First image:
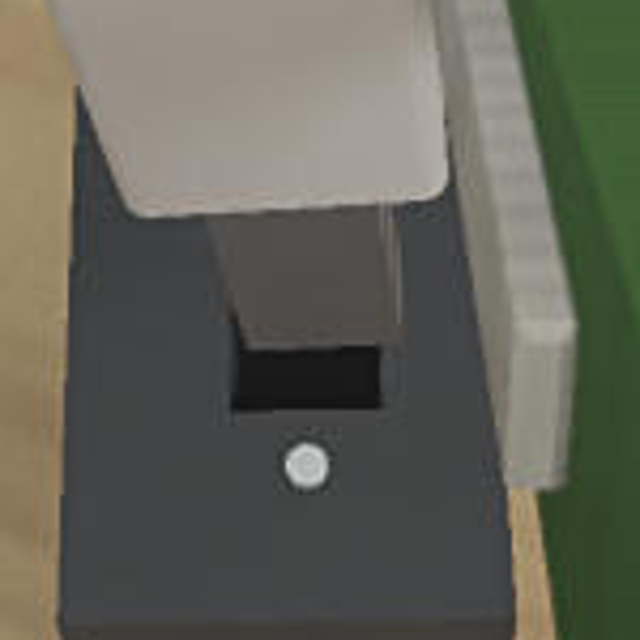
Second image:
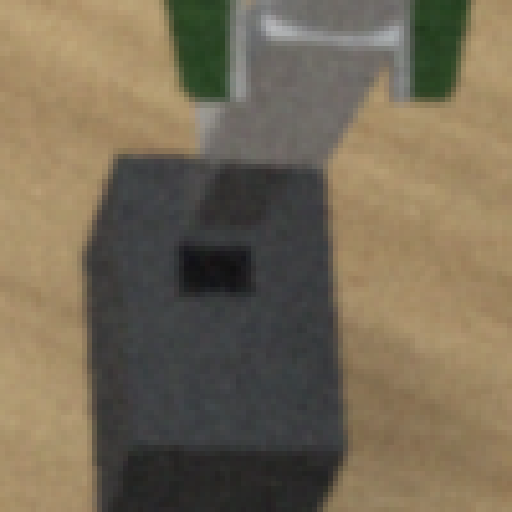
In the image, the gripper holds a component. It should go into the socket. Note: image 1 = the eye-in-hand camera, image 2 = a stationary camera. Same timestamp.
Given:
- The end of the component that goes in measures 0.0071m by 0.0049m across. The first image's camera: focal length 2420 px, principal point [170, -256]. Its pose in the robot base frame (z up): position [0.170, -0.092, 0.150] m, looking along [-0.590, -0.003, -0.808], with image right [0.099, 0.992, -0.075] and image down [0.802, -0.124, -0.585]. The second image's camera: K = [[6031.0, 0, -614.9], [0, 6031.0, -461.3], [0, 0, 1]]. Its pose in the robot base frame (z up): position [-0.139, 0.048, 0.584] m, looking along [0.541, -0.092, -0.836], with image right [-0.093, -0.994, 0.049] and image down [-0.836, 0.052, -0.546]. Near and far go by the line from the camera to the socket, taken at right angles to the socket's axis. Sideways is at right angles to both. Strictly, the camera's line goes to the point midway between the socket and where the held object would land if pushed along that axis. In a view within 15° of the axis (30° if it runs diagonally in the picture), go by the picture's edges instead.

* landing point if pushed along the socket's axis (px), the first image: [330, 385]
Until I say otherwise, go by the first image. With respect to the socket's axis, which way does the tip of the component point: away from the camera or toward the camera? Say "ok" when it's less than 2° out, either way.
ok
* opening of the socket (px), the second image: [216, 270]
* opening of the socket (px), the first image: [304, 356]
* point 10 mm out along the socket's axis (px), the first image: [298, 276]
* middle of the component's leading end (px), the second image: [220, 208]
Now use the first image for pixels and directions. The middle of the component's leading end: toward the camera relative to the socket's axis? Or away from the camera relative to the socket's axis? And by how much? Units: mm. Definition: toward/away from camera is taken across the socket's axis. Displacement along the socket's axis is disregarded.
1.6 mm toward
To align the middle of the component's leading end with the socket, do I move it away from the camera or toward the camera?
away
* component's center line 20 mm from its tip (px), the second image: [270, 118]
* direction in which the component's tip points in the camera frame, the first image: [0.16, 0.59, 0.79]
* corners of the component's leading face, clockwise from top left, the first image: [249, 254], [400, 246], [404, 345], [250, 353]
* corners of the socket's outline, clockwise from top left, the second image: [177, 244], [251, 247], [255, 295], [180, 292]
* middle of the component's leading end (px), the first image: [325, 299]
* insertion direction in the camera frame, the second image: [-0.05, 0.55, 0.84]
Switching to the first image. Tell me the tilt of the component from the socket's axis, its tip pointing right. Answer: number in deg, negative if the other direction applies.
5
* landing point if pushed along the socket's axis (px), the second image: [202, 256]
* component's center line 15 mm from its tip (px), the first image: [287, 152]
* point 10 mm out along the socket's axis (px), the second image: [232, 225]
